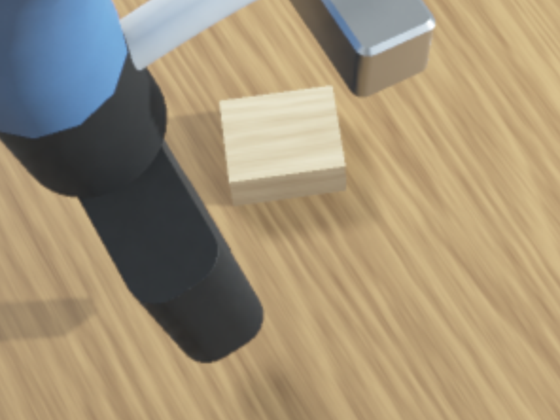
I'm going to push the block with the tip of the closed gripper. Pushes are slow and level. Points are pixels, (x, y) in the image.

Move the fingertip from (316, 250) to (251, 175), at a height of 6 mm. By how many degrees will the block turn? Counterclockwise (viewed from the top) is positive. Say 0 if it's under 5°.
-21
